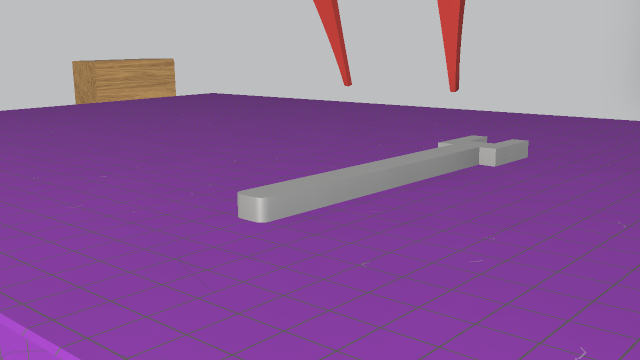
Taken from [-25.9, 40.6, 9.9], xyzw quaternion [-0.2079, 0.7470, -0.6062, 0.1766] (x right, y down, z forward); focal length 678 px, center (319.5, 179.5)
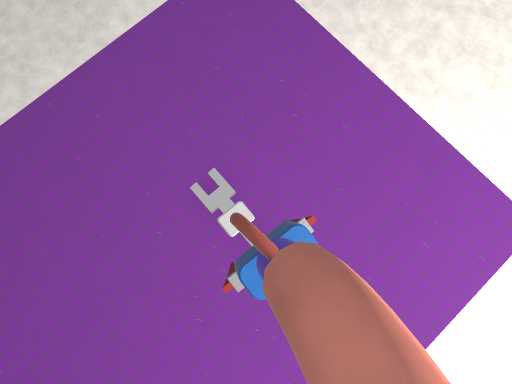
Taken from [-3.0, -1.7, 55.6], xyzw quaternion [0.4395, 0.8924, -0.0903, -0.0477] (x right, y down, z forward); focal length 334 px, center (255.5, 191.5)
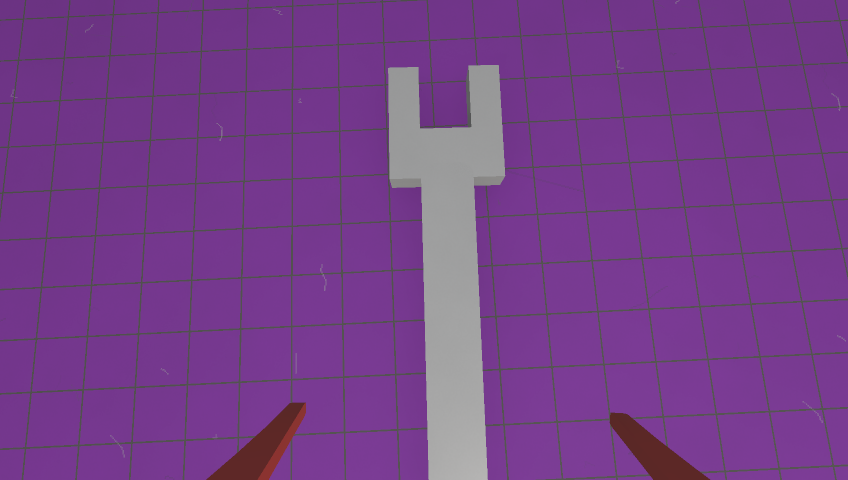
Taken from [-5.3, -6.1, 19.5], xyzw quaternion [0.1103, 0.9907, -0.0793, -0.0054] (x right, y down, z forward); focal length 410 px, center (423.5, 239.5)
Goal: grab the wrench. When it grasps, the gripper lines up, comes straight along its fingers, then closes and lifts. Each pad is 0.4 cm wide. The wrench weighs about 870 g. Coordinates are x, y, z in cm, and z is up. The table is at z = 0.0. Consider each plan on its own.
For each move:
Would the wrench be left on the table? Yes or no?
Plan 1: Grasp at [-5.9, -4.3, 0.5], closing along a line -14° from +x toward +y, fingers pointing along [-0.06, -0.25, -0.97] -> No
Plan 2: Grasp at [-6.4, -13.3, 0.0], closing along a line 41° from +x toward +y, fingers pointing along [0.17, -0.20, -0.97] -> Yes
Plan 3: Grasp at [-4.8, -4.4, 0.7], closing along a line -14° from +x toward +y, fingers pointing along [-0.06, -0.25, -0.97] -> No
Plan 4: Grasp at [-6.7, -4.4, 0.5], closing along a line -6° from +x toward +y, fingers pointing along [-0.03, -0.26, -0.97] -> No
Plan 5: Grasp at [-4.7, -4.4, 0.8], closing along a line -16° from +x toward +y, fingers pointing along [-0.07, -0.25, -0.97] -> No
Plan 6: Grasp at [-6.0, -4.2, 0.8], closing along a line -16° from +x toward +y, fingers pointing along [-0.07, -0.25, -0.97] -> No
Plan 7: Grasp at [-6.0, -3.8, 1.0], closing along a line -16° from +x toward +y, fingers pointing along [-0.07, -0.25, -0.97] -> No
